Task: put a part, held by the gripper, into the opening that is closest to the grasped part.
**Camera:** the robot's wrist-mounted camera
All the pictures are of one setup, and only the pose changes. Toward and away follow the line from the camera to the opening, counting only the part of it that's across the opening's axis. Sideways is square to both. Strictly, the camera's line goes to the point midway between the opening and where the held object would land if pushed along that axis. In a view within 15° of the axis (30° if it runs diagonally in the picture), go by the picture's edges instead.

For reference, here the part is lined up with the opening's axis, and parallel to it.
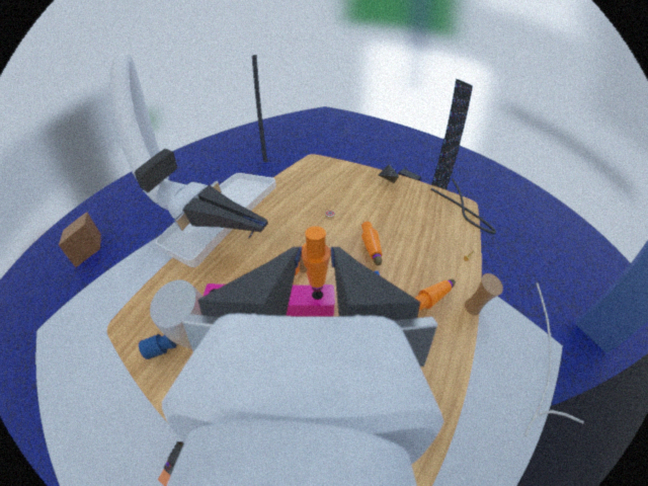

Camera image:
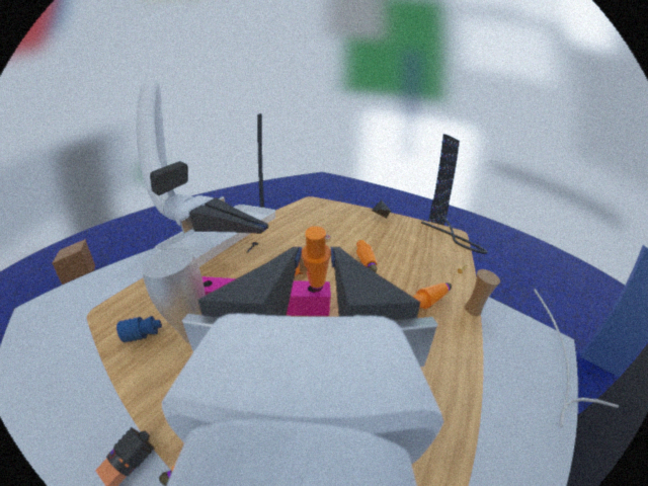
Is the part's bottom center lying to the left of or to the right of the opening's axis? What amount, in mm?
4 mm right
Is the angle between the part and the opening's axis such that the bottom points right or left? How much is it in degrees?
2° right
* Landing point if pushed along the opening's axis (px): [317, 290]
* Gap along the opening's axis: 2 mm

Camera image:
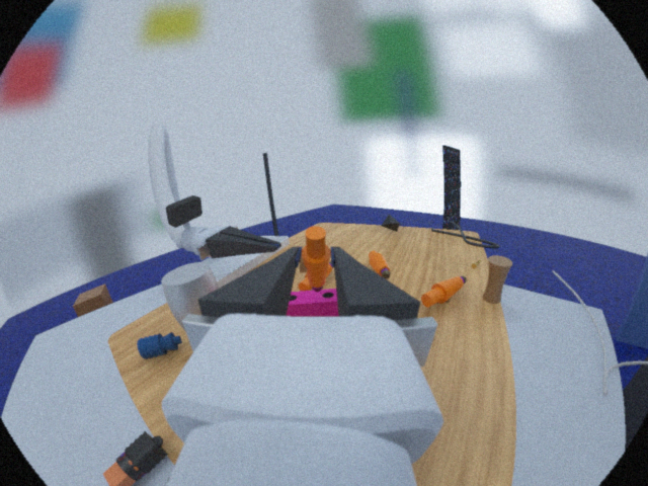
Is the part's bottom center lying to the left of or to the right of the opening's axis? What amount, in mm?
11 mm left
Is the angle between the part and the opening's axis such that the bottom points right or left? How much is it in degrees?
4° left
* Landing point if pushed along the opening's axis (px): [318, 298]
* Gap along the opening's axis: 11 mm

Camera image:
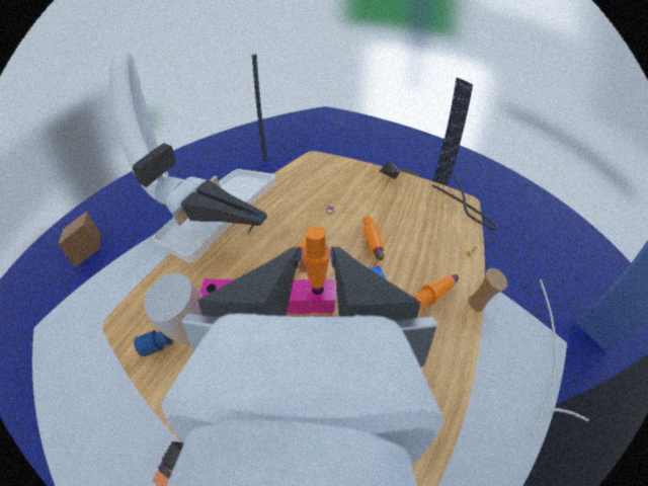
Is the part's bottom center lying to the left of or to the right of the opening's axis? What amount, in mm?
0 mm
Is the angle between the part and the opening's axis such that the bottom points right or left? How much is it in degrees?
0°
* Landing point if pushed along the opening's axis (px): [317, 289]
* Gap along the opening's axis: 1 mm

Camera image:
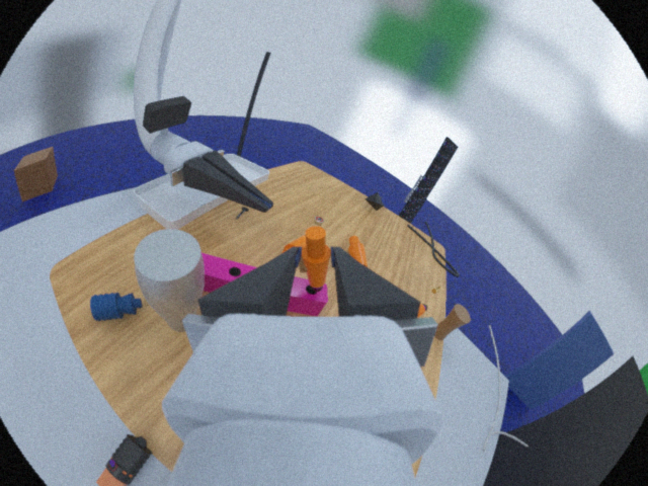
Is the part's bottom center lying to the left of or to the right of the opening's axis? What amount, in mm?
5 mm right
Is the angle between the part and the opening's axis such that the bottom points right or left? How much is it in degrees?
17° right
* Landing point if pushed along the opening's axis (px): [316, 291]
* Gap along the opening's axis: 3 mm

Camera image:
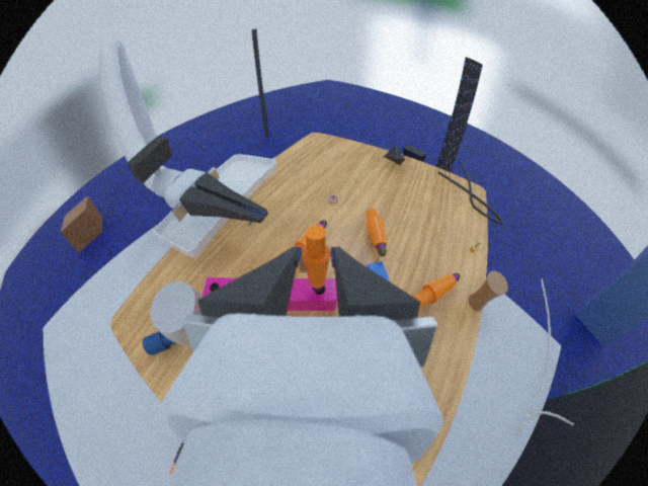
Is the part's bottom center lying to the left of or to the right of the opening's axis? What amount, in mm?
2 mm left
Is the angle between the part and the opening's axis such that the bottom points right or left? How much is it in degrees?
1° left
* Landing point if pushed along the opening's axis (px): [317, 290]
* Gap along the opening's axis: 3 mm

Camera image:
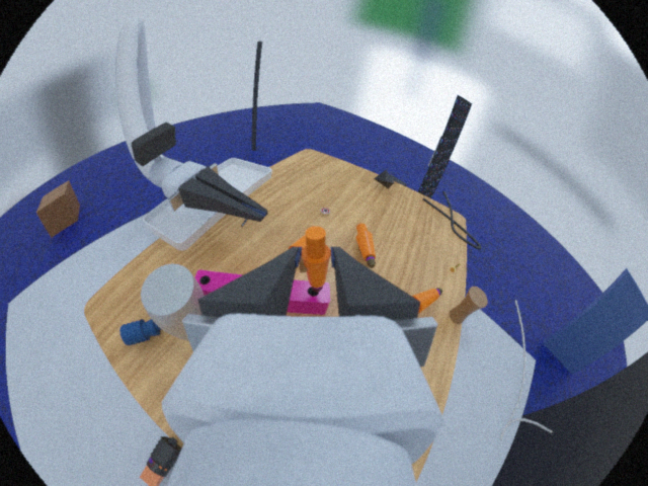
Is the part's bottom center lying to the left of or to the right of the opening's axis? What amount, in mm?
4 mm right
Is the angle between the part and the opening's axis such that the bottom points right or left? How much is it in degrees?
9° right
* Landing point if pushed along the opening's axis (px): [316, 293]
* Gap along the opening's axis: 8 mm

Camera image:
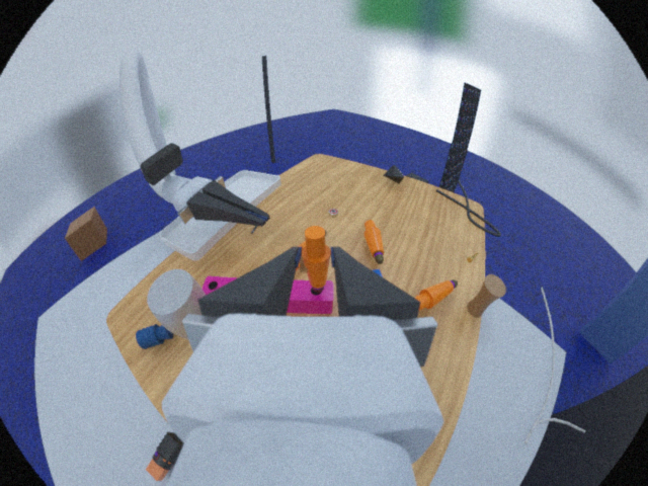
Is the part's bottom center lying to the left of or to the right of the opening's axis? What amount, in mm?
2 mm right
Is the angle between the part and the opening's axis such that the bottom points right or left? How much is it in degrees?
1° right
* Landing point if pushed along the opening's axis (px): [318, 293]
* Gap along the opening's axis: 5 mm
